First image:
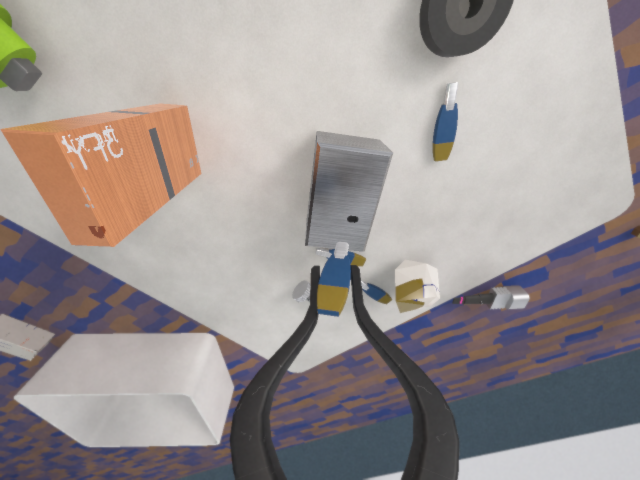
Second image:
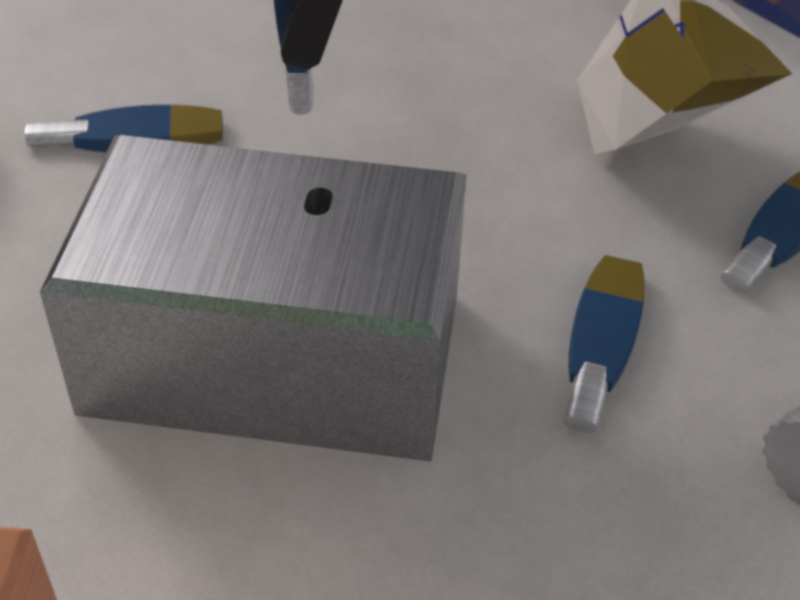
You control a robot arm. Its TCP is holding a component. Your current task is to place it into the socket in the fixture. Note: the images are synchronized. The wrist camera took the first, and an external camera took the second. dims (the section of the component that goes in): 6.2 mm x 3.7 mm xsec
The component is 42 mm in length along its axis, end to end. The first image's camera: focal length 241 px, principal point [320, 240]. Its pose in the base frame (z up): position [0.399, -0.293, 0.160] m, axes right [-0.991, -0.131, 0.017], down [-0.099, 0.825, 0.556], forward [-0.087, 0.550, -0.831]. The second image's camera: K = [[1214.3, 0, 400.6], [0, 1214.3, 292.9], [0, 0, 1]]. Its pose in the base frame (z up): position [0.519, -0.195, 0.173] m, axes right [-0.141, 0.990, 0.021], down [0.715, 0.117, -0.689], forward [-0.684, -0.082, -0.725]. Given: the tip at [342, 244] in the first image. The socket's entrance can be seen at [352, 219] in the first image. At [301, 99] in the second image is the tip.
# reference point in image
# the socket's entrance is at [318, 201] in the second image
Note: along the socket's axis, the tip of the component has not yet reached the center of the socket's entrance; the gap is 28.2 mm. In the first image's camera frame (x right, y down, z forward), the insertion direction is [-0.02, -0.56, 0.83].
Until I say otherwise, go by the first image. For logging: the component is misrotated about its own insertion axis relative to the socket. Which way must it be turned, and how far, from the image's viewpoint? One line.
clockwise 9 degrees
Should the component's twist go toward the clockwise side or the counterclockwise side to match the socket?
clockwise
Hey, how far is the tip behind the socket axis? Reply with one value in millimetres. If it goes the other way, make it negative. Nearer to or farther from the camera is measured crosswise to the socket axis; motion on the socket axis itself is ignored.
-3.4
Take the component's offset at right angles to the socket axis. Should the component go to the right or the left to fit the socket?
It should go to the right.
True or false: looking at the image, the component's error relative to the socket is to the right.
False
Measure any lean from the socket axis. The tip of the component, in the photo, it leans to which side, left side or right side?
right
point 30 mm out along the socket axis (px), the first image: [360, 248]
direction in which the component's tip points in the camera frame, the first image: [0.19, -0.55, 0.81]
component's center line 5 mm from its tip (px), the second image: [299, 76]
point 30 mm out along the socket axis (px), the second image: [312, 54]
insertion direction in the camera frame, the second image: [-0.02, 0.69, 0.72]
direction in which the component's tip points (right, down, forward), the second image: [-0.02, 0.52, 0.85]
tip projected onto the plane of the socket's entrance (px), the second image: [307, 237]
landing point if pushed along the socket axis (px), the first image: [338, 217]
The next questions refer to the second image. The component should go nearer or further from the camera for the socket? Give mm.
Further, 8.7 mm.
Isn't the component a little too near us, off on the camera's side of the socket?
Yes
